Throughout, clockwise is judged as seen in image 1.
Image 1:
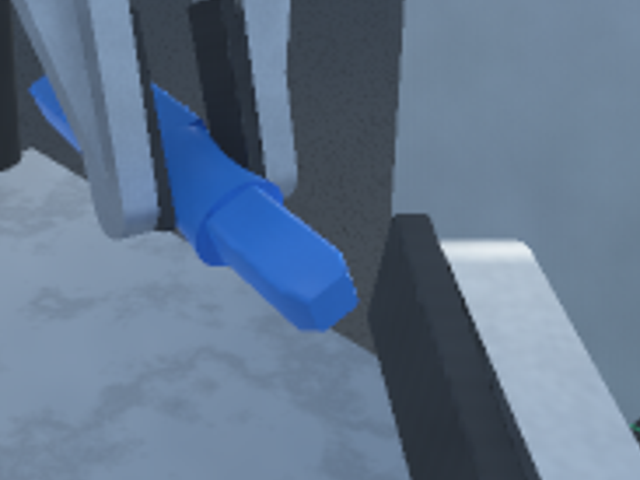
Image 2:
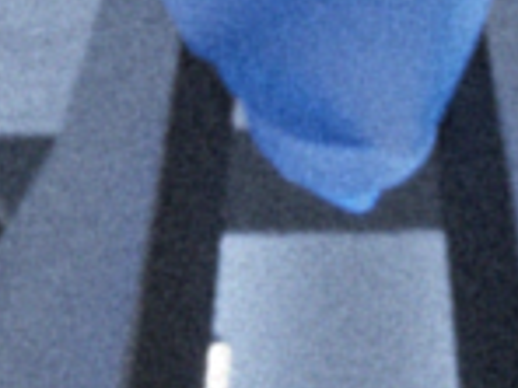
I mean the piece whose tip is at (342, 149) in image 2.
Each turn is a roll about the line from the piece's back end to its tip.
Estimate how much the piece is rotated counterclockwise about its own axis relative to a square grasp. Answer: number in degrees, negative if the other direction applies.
27.1
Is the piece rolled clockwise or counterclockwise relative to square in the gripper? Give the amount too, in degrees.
27.1° counterclockwise
